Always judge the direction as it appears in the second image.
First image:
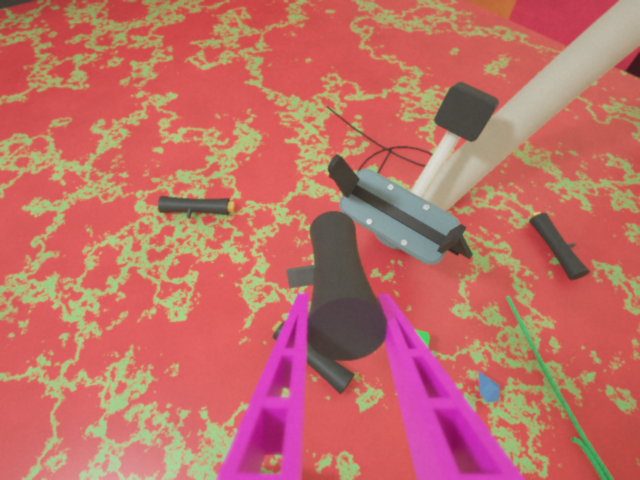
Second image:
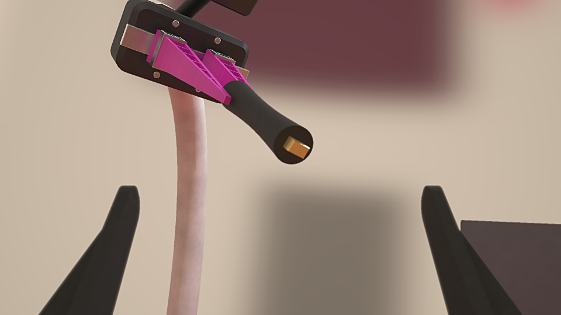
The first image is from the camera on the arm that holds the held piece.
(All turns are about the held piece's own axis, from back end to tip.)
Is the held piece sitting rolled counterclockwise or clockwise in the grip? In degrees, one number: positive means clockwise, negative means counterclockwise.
8.9
